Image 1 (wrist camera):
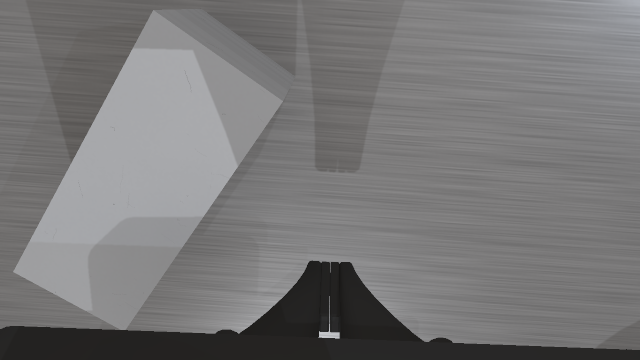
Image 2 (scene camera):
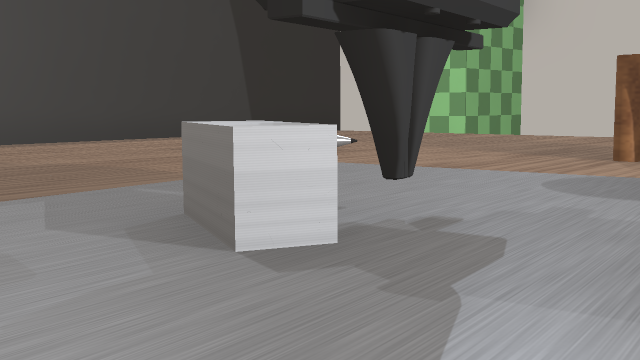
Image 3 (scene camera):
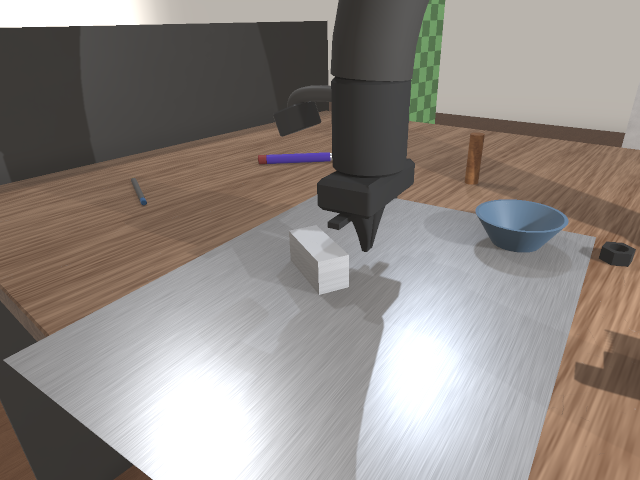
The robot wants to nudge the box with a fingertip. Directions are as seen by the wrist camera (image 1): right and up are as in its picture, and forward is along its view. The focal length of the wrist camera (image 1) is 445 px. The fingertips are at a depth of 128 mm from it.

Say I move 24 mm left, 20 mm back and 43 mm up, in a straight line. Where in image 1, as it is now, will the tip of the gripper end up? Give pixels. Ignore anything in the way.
[233, 108]

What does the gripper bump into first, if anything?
The box
